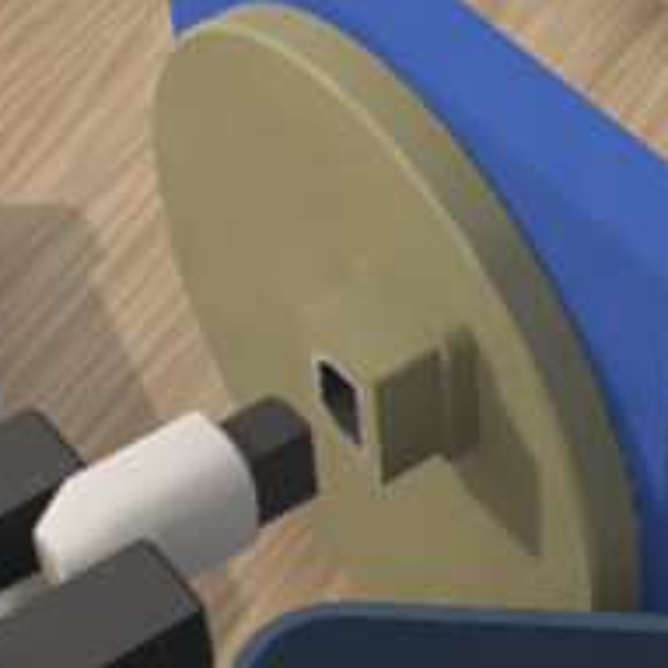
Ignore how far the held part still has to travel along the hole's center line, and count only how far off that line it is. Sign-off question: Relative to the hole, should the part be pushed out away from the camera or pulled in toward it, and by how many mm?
Out away from the camera, 25 mm
